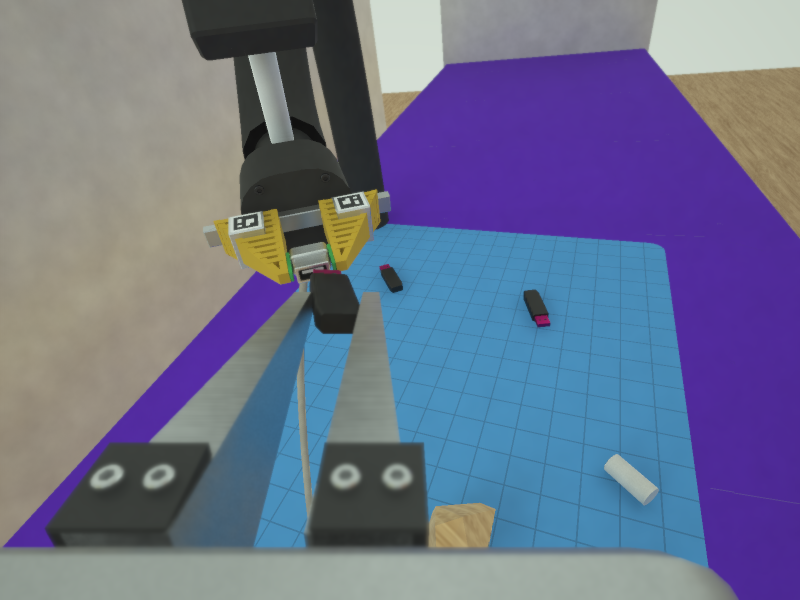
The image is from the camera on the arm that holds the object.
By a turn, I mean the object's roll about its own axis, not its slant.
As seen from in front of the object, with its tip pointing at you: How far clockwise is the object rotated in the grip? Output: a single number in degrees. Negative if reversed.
-6.8
